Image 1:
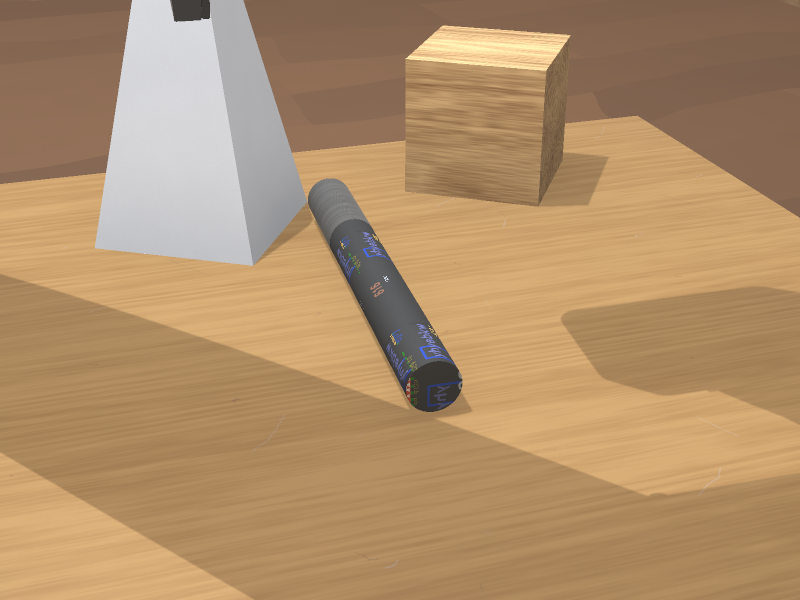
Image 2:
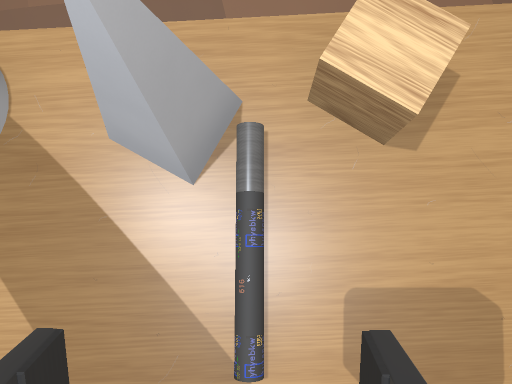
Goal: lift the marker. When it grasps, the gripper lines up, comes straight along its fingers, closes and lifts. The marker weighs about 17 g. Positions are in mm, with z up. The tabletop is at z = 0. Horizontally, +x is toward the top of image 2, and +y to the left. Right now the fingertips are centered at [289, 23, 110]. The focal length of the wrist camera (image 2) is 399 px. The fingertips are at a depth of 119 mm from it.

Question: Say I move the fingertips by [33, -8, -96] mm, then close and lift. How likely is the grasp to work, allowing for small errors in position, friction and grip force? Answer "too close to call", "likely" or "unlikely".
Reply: too close to call

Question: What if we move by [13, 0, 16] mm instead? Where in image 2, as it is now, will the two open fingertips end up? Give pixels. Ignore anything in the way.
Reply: [42, 325] and [372, 327]

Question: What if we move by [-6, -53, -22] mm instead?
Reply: [248, 364] and [500, 366]
